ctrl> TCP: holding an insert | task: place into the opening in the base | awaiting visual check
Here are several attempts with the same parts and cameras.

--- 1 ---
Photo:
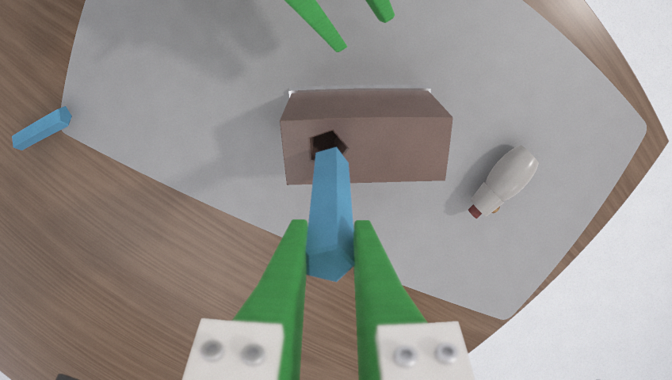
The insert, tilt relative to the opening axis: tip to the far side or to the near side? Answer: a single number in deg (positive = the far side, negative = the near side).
0
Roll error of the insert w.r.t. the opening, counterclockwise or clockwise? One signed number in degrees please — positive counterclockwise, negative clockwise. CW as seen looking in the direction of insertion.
-3
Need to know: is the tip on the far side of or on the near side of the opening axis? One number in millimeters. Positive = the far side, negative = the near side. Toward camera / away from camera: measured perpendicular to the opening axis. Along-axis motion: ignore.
3
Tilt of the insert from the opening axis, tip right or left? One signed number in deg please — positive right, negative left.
0
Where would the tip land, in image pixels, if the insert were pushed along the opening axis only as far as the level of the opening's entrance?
x=330, y=155

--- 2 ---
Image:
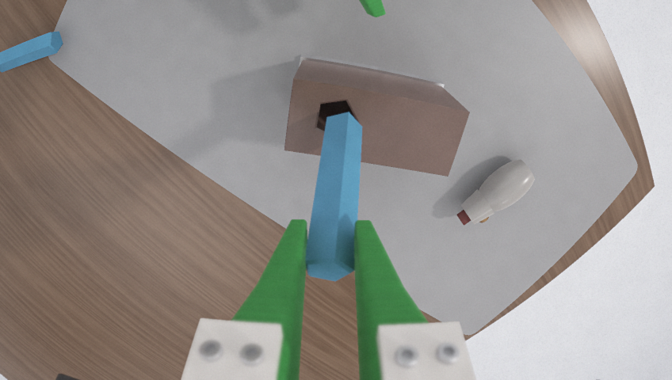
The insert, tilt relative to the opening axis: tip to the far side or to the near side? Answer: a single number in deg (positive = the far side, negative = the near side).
-19
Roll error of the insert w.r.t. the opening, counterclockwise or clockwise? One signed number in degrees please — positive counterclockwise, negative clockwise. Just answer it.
11
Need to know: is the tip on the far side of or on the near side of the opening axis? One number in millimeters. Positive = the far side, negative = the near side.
1
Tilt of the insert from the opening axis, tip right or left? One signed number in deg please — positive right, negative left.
6
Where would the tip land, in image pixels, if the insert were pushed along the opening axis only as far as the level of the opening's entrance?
x=342, y=120

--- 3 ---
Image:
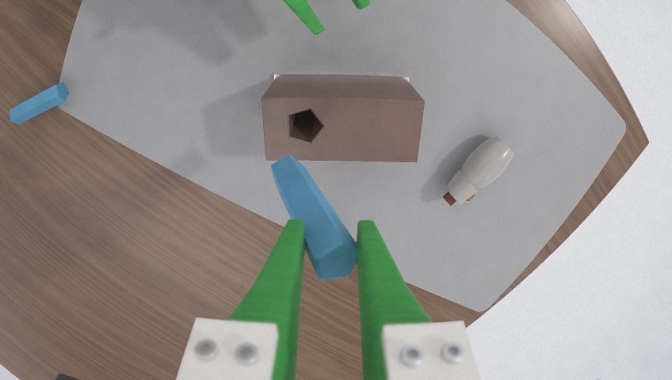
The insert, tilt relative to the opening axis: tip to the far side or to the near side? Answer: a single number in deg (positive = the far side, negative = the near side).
8
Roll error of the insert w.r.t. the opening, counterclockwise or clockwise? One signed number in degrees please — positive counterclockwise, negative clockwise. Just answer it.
9
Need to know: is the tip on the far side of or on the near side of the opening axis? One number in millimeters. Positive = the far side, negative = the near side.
14
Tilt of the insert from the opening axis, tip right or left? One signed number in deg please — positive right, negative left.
-18
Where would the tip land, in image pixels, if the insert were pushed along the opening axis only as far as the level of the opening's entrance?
x=292, y=147

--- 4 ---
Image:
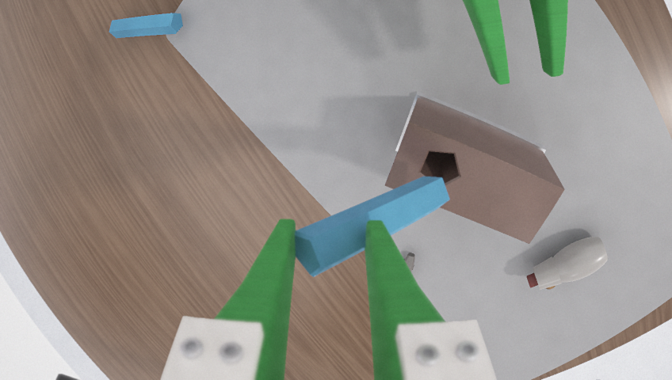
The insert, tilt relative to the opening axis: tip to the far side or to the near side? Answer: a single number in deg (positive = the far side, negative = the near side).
5
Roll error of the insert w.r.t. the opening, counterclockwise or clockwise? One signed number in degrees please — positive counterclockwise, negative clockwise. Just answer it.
14
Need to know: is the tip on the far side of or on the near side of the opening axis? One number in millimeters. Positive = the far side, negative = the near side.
5
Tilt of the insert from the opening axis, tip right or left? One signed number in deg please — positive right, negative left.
31
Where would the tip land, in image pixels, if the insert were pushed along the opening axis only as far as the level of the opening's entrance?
x=436, y=177

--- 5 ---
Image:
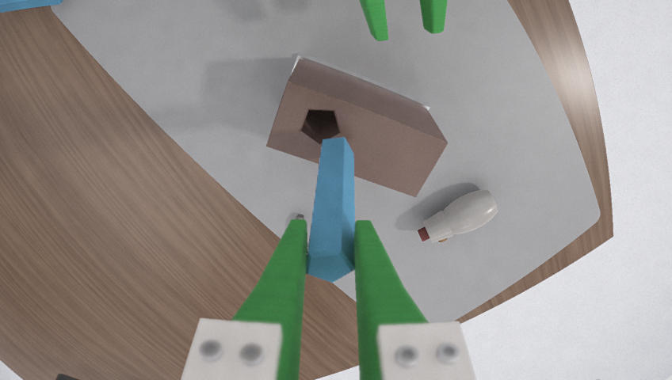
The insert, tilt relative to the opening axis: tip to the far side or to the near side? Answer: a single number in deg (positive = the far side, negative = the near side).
-4
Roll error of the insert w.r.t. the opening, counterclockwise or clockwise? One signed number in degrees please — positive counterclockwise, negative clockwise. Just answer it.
12
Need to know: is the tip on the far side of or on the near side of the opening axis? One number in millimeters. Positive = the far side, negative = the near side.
9
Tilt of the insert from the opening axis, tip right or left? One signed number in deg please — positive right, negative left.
1
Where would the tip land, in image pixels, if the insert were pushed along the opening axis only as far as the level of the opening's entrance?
x=336, y=142

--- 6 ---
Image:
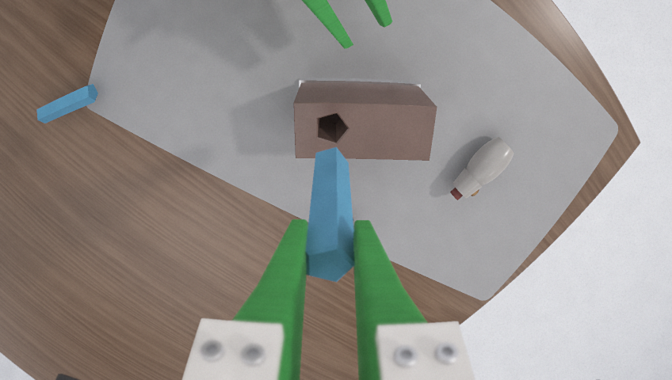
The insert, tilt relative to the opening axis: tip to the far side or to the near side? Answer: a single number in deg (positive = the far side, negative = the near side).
0
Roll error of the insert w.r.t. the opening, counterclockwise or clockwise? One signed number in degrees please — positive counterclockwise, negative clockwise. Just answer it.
0
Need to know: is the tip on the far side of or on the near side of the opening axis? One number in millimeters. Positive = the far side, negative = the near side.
0
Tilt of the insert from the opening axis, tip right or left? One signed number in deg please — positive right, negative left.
0
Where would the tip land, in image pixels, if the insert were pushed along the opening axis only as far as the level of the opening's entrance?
x=331, y=128

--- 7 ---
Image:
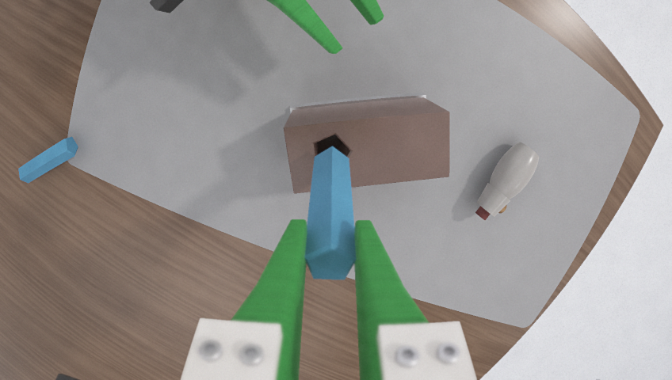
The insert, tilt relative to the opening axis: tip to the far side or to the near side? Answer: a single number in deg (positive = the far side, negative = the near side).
-8
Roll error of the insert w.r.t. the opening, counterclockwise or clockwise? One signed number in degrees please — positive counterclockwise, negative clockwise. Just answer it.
9
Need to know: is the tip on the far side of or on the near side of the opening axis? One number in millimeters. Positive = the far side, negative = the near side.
1
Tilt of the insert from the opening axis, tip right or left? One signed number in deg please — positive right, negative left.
2
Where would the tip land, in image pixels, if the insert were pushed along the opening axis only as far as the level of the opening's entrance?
x=331, y=155

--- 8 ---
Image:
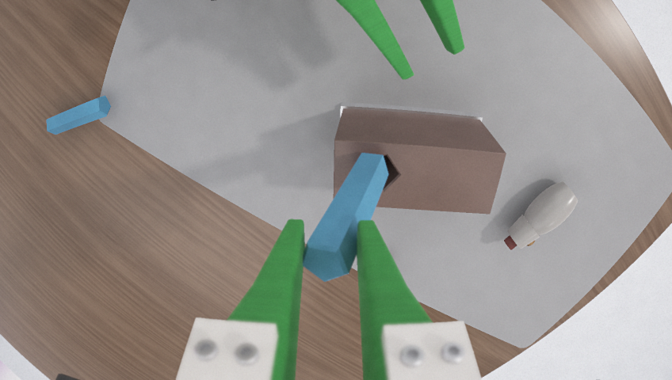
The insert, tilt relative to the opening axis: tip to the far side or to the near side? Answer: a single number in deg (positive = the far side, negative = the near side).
1
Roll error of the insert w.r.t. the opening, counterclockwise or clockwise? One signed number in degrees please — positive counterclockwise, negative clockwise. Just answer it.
-16
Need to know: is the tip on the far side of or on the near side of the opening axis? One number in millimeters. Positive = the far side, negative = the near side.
-5
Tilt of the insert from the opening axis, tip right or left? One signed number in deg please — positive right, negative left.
12
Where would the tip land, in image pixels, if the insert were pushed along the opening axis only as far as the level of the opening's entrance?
x=372, y=164
